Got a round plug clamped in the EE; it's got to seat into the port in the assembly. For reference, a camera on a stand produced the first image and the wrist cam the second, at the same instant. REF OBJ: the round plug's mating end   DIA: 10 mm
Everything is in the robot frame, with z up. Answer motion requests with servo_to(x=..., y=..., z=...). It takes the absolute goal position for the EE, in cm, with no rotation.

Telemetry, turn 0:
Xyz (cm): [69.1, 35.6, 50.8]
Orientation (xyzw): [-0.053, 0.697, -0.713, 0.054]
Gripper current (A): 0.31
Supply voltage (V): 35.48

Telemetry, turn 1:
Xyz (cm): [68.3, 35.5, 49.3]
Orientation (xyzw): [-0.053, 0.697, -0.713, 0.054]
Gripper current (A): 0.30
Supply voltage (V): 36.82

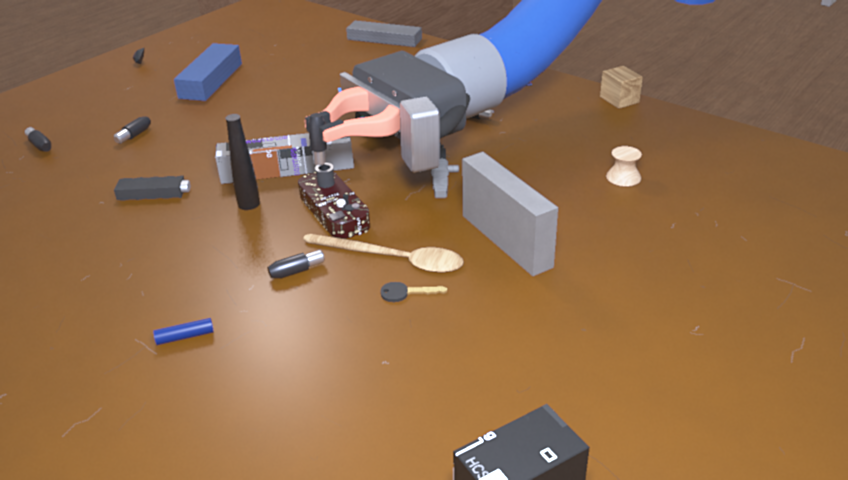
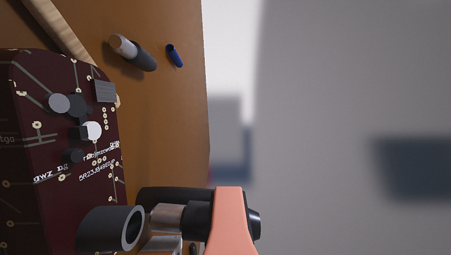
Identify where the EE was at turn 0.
[69.1, 35.6, 50.8]

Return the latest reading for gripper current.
0.30 A
